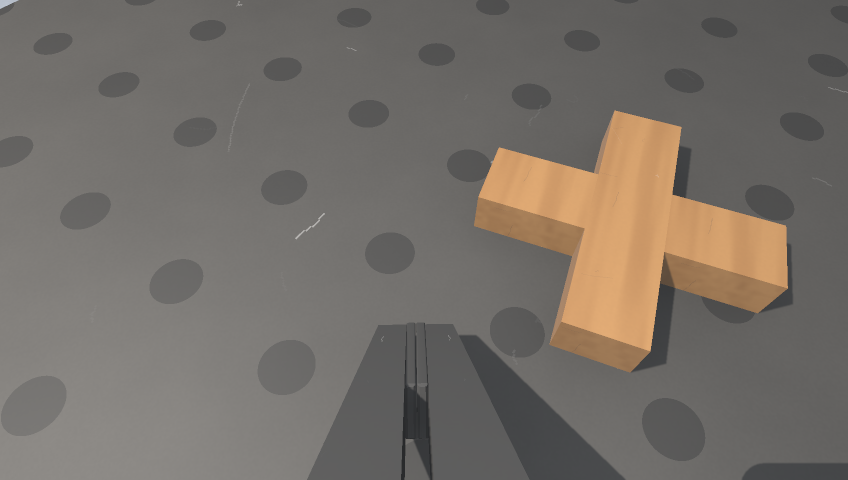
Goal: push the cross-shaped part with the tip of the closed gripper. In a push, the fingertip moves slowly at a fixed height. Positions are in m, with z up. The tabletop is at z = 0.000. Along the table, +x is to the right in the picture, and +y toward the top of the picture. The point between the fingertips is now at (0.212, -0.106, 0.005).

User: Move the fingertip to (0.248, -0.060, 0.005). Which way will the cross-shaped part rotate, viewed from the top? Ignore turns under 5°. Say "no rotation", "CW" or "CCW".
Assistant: CW

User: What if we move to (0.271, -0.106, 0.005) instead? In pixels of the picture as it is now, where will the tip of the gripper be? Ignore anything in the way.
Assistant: (655, 345)
